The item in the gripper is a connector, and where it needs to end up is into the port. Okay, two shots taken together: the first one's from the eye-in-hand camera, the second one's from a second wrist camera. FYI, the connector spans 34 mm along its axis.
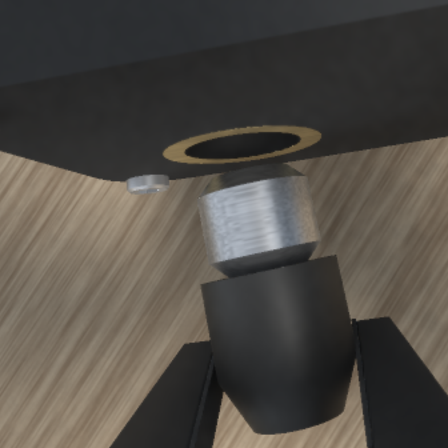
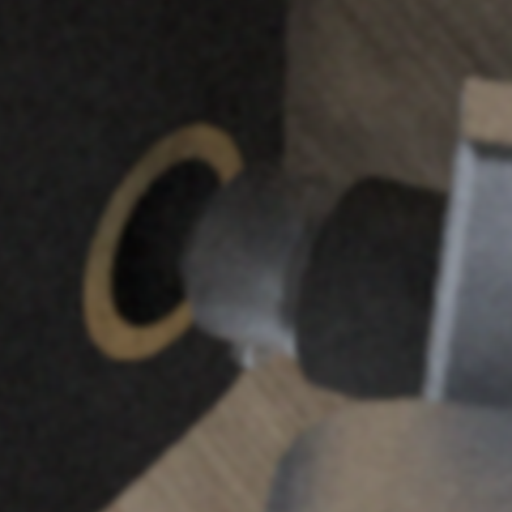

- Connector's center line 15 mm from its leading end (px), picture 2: (361, 283)
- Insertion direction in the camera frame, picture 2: [-0.90, -0.30, 0.33]
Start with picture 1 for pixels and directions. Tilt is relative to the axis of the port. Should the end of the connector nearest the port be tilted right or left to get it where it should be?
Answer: right
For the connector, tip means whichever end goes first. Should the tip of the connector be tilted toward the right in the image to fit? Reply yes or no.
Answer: yes
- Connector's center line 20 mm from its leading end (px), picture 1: (277, 312)
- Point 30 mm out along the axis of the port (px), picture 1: (268, 366)
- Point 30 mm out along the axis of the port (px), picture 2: (458, 358)
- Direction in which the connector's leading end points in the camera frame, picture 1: [-0.21, -0.96, 0.19]
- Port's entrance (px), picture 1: (243, 146)
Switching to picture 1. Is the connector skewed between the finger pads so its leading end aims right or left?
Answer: Left
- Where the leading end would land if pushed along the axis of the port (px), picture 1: (246, 149)
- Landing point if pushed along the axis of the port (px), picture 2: (187, 230)
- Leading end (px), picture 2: (218, 242)
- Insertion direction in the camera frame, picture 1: [-0.13, -0.96, 0.23]
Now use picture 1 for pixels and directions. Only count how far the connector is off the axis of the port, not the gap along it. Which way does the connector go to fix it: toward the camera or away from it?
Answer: Toward the camera, 3 mm.
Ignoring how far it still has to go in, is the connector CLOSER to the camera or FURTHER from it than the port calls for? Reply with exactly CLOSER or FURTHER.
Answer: FURTHER
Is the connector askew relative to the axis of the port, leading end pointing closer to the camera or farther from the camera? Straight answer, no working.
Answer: Closer
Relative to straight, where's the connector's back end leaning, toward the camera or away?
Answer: It's leaning away from the camera.
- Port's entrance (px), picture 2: (169, 242)
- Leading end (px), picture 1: (249, 172)
